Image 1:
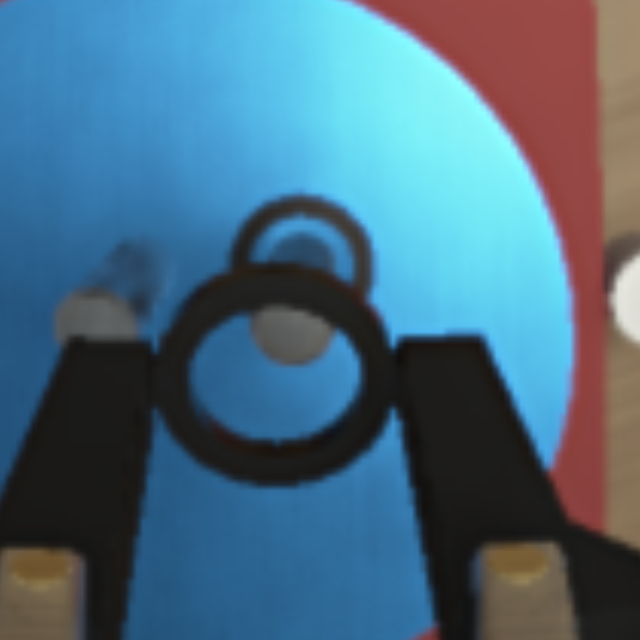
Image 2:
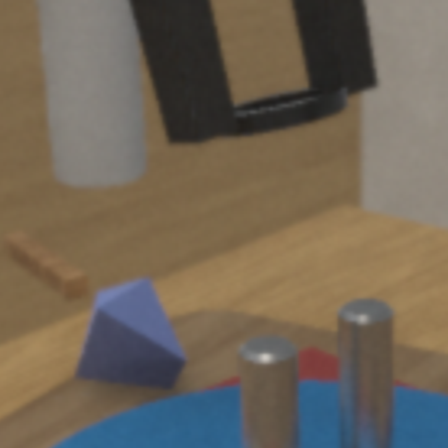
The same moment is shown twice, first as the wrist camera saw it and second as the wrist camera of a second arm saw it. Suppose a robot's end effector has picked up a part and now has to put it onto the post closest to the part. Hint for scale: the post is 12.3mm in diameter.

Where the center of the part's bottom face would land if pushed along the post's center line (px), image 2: (287, 352)
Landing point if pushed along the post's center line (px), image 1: (290, 288)
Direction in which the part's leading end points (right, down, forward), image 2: [0.21, 0.94, 0.26]
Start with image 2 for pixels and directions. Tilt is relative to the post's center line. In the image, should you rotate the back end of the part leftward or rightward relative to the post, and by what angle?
Rightward, 10°
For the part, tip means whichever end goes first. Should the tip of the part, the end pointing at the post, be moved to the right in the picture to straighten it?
No
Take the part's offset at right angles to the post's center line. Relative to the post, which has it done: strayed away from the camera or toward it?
toward
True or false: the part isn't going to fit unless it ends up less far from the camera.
False
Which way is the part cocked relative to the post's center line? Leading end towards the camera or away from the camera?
Towards
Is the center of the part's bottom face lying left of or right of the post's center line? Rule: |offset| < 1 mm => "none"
Right
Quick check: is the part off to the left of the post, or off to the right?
It's off to the right.
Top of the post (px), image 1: (292, 327)
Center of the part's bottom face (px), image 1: (275, 368)
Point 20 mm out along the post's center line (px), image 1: (287, 360)
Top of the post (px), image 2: (267, 344)
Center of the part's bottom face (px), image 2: (281, 121)
